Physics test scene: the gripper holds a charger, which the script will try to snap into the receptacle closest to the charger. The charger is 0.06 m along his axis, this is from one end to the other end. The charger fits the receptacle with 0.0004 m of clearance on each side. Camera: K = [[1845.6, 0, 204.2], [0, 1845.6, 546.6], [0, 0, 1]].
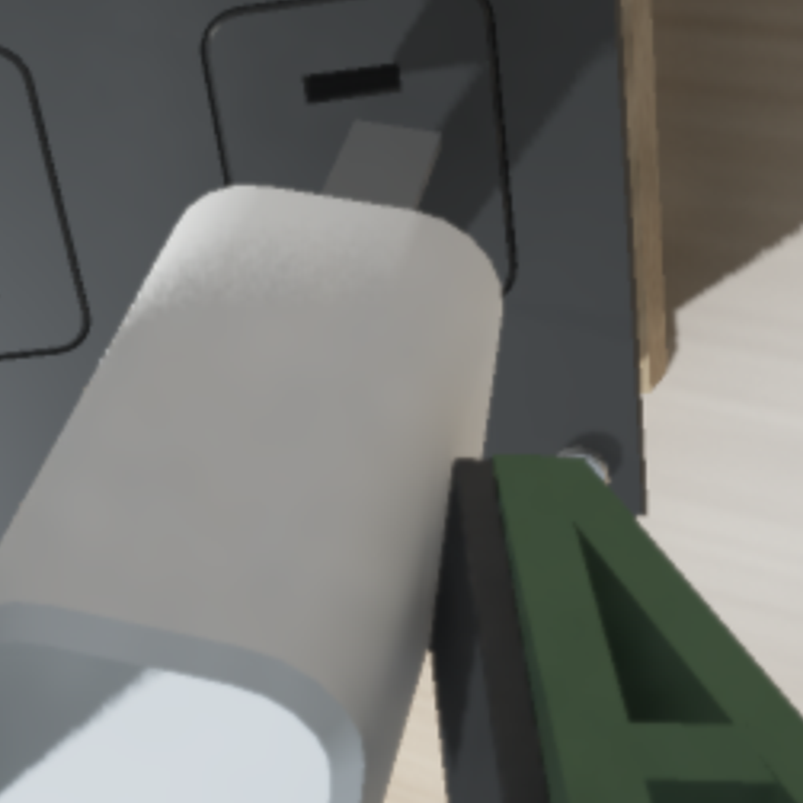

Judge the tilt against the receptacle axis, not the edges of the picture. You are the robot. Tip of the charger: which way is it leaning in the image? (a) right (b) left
a
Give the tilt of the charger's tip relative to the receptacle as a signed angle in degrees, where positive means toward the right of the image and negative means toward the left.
+11°
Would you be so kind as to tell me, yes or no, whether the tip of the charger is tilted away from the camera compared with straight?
No
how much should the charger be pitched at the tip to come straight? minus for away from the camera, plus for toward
-7°
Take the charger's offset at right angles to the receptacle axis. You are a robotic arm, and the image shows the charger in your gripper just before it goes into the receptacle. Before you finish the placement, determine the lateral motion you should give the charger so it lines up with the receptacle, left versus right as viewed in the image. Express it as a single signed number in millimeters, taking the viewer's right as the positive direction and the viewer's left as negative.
-2.3 mm
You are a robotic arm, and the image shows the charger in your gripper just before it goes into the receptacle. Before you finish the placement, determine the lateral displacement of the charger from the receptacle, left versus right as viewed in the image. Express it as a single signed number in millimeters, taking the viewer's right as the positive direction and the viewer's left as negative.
+2.3 mm
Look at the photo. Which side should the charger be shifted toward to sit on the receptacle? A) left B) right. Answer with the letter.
A
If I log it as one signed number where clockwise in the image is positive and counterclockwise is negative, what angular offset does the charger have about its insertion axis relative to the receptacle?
12°
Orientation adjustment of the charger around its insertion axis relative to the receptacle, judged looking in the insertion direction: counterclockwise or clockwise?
counterclockwise
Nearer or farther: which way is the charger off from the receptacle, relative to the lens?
Farther
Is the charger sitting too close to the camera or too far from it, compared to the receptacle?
Too far
